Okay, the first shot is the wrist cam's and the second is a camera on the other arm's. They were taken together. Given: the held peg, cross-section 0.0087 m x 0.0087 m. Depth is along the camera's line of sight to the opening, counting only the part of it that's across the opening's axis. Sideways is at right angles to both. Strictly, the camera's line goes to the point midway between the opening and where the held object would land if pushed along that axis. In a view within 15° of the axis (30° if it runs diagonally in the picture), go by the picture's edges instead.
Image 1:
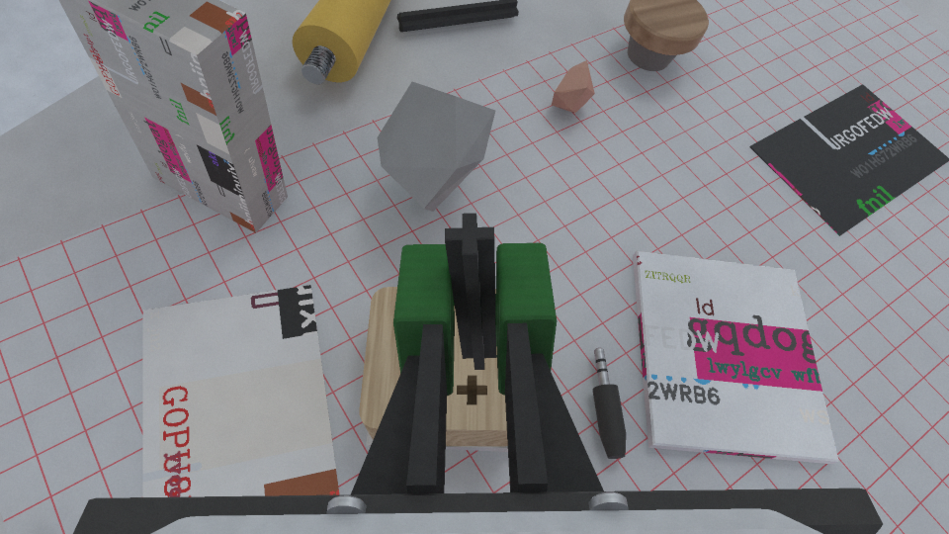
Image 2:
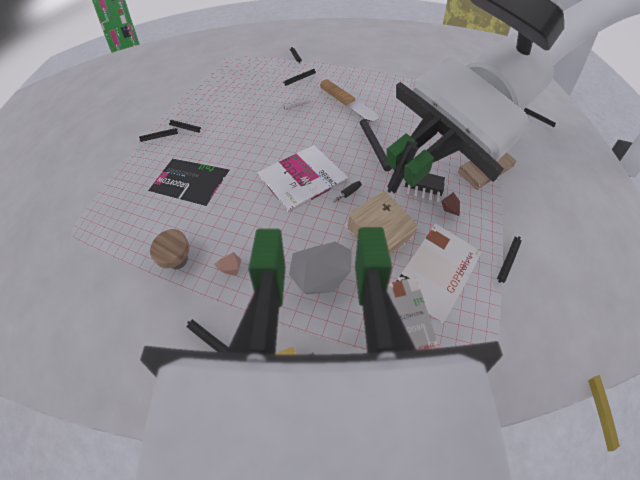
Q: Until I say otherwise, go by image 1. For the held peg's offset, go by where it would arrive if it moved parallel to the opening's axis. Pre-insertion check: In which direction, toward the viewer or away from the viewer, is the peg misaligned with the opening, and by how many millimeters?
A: Away from the viewer, 1.1 mm

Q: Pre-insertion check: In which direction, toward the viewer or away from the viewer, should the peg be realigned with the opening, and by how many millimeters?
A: Toward the viewer, 1.1 mm

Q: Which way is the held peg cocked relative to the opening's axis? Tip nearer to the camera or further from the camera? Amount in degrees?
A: 0.2 degrees nearer

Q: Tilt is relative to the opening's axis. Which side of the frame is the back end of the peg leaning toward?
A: Left

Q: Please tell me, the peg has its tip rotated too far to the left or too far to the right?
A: Too far to the right.

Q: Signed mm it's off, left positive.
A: -1.8 mm

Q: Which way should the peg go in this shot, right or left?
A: It should go left.

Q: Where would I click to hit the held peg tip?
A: (479, 353)

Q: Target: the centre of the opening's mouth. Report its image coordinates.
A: (472, 389)

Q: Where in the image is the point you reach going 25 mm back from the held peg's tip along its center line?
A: (476, 312)

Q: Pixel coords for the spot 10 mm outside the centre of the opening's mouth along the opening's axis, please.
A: (472, 378)

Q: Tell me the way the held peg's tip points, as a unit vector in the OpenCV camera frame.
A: [0.04, 0.49, 0.87]

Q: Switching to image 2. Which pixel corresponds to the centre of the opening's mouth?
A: (386, 207)

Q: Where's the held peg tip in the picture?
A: (391, 189)

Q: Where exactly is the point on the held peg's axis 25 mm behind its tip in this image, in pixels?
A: (400, 171)

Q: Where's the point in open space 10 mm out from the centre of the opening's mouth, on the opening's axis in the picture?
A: (389, 201)

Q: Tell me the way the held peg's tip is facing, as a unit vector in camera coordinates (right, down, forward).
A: [-0.08, 0.42, 0.91]

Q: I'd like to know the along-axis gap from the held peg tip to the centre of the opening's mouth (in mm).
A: 26.4

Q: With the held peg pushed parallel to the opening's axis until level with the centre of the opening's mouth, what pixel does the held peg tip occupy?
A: (384, 206)

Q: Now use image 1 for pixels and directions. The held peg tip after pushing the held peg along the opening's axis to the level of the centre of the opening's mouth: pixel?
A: (478, 386)
